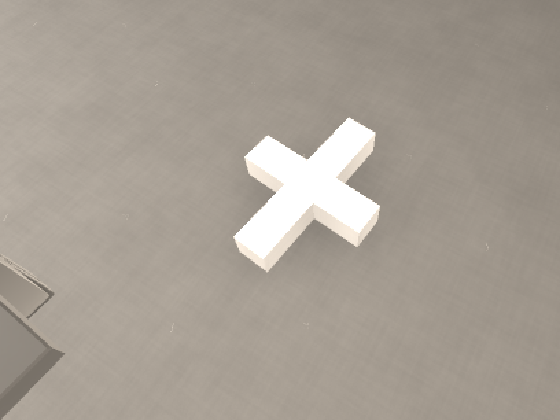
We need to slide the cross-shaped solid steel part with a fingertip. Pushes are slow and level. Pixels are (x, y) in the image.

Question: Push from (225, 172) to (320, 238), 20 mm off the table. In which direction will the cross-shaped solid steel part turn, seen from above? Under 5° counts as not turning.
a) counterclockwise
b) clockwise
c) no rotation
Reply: a
